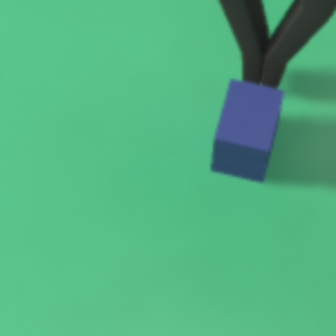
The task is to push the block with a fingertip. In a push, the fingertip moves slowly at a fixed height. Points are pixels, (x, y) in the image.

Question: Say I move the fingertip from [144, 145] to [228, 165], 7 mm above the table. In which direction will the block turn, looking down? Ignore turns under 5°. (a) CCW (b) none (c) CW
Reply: a
